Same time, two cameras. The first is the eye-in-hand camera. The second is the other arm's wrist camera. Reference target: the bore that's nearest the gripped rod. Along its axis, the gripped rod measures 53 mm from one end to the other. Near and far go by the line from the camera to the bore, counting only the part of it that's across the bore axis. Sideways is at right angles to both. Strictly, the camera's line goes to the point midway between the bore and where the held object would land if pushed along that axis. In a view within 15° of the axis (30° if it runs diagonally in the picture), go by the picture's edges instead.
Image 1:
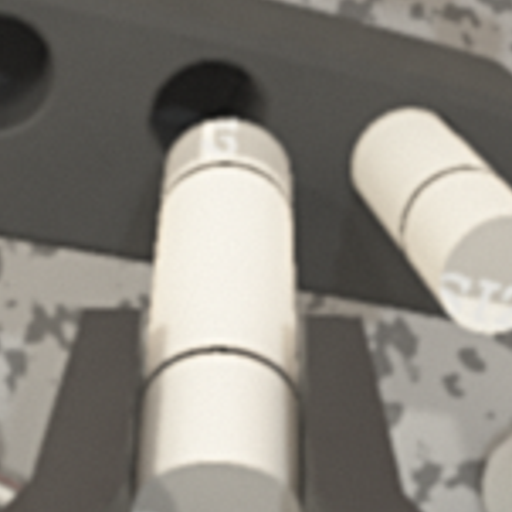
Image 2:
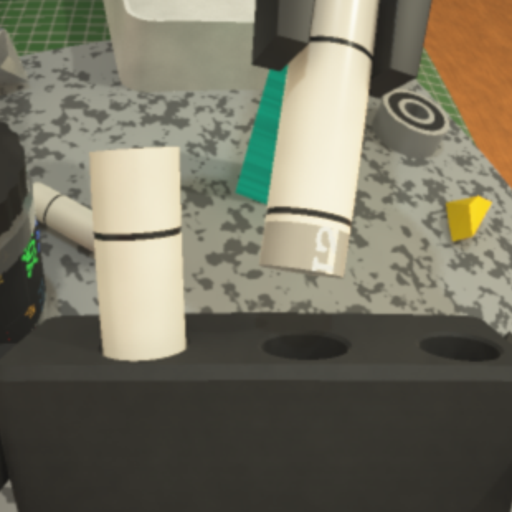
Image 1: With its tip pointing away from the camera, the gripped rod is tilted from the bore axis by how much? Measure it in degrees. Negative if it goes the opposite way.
-5
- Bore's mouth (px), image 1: (210, 119)
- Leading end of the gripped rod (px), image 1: (227, 174)
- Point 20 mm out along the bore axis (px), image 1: (242, 177)
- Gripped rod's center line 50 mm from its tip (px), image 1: (216, 494)
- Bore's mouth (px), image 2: (304, 343)
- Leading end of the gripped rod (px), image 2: (301, 271)
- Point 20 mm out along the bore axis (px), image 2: (307, 226)
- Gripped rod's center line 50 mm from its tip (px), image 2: (337, 6)
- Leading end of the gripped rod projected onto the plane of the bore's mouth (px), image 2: (299, 339)
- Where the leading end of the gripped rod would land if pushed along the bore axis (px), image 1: (209, 139)
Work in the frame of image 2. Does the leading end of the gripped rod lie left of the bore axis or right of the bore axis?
Left
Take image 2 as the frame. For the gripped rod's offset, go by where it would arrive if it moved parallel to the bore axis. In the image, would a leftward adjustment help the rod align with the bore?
No
